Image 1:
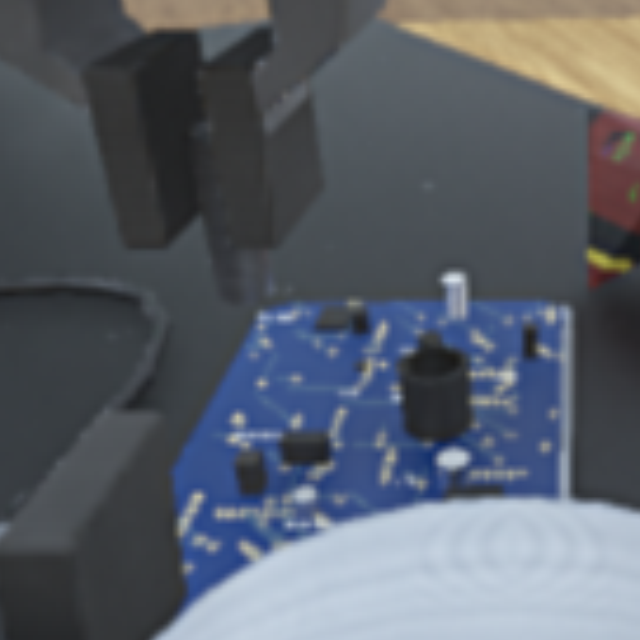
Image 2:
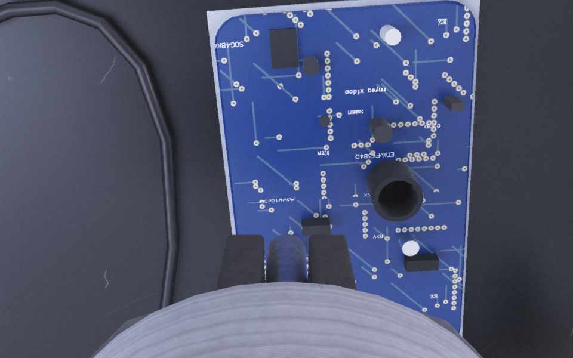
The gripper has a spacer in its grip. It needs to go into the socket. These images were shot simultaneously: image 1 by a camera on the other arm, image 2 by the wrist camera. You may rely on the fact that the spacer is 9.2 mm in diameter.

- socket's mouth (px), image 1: (433, 362)
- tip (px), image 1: (246, 292)
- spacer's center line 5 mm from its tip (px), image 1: (241, 264)
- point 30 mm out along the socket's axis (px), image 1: (418, 203)
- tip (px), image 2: (286, 251)
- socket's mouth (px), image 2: (398, 199)
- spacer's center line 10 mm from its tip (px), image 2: (286, 273)
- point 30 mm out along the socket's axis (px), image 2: (424, 255)
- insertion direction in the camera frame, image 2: [0.00, -0.36, 0.93]
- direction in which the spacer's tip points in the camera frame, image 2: [0.00, -0.36, 0.93]
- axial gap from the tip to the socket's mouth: 16.6 mm
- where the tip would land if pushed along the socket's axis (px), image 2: (286, 221)
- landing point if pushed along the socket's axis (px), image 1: (262, 377)
